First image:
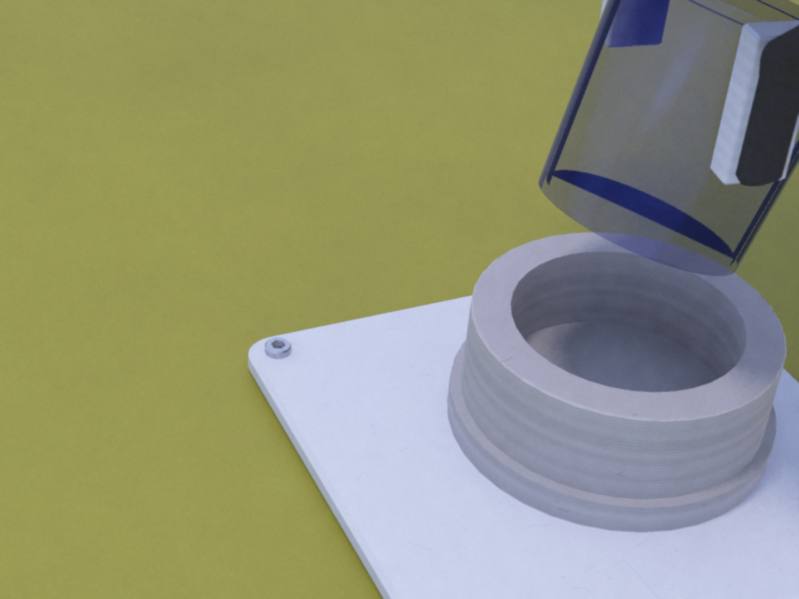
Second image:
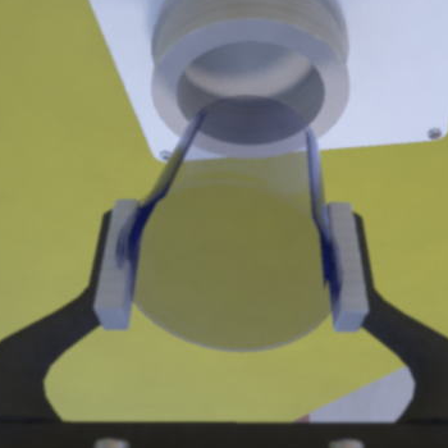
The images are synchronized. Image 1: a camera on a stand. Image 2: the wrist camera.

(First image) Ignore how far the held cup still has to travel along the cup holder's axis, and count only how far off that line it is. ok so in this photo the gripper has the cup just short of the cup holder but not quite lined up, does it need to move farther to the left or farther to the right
farther to the right

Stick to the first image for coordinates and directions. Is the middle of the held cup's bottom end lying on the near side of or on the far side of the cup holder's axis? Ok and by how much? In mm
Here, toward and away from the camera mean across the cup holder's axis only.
0.5 mm to the near side

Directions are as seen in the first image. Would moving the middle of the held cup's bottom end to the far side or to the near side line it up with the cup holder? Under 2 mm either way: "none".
none

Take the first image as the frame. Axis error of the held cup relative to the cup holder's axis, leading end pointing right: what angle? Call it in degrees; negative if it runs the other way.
-13

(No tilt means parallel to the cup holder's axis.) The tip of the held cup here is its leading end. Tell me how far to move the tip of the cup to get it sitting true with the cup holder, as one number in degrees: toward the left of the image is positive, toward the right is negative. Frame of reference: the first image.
-13°

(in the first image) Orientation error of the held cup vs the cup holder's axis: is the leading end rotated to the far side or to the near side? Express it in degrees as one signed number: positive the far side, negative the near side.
-16

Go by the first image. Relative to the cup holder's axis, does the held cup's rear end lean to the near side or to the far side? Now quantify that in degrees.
16 degrees to the far side
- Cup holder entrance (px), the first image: (628, 317)
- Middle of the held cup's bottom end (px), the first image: (637, 222)
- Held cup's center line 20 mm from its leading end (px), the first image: (689, 113)
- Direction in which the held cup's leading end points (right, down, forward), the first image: [-0.36, 0.86, 0.36]
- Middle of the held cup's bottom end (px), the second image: (249, 158)
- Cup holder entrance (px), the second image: (250, 98)
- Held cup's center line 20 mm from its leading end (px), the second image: (240, 206)
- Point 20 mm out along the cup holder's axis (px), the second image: (251, 155)
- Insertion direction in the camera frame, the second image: [0.00, -0.73, 0.69]
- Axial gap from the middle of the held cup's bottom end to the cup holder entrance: 19.7 mm
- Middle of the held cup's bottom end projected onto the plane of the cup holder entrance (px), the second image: (248, 102)
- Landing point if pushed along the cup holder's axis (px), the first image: (618, 317)
